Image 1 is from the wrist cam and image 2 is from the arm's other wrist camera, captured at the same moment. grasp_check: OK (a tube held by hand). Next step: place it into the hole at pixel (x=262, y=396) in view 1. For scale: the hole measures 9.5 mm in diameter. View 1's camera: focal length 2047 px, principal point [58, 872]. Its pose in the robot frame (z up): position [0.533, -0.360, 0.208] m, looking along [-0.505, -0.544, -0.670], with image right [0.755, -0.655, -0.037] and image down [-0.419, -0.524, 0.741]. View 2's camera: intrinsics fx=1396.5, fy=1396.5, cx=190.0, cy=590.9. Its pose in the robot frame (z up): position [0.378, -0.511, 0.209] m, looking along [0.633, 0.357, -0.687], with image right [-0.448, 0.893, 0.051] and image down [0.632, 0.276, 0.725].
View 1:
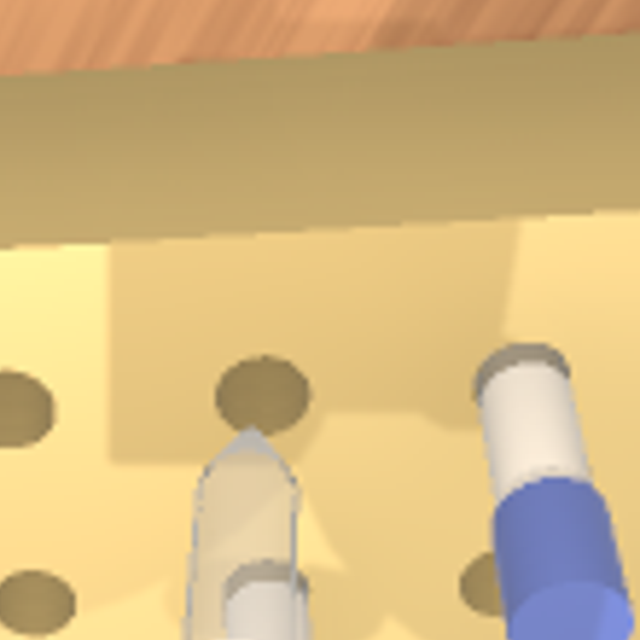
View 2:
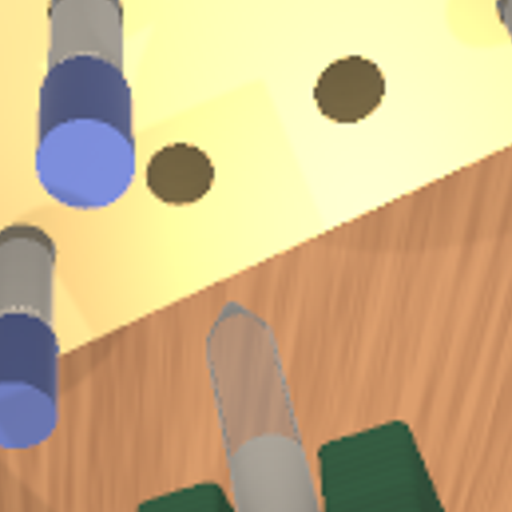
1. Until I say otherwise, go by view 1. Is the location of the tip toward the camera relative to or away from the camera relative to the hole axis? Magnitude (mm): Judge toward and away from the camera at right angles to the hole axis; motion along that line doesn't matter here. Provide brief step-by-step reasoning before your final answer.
View 1: tip at [250, 438], hole at [262, 396]
View 2: tip at [231, 308], hole at [180, 175]
Let g be the gap along the axis, d the offset away from view 1's camera, and s the offset to the right in view 1
s ≈ -1.3 mm
In view 1 it looks 3.6 mm out along the axis: 0.57 g + 0.82 d = 3.6
In view 2 it looks 17.6 mm out along the axis: 0.5 g - 0.79 d + 0.36 s = 17.6
Solving: g = 20.5 mm, d = -9.9 mm
Final answer: Toward, 9.9 mm

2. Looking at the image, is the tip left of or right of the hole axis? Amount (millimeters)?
Left, 1.3 mm

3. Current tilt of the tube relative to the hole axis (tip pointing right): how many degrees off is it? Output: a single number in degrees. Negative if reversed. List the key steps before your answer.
Tip at [250, 438]
20 mm back along its center line: [241, 582]
If it were straight, that would be at [257, 582]
The difference has a component of 15.3 px left
At about 12.06 px/mm, that's 15.3 / 12.06 = 1.3 mm
Its back end leans asin(1.3 / 20) = 4° that way, so its tip points right
Final answer: +4

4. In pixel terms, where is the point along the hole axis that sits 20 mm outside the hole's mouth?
[269, 522]

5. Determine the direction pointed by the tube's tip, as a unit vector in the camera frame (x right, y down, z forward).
[0.10, -0.74, 0.66]

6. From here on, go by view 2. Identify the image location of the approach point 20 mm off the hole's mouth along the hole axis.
[187, 255]

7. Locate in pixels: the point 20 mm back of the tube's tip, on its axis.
[252, 400]

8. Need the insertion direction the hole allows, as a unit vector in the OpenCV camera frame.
[-0.05, -0.72, 0.69]

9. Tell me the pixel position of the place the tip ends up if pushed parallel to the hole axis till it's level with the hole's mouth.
[221, 225]

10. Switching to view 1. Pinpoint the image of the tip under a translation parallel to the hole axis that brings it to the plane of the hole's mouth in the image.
[245, 311]
